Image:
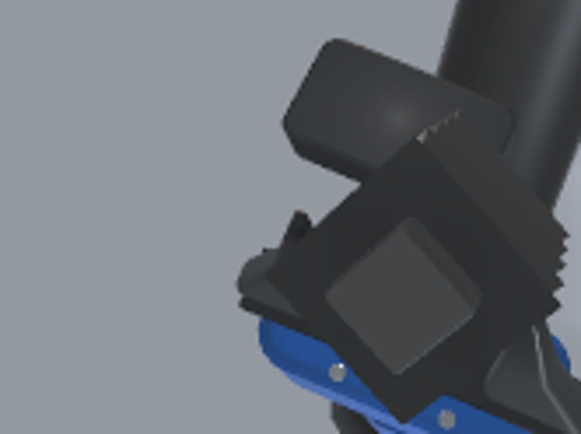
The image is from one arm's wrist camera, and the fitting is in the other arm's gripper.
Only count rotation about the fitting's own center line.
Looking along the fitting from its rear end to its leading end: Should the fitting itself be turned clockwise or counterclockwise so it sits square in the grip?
Clockwise
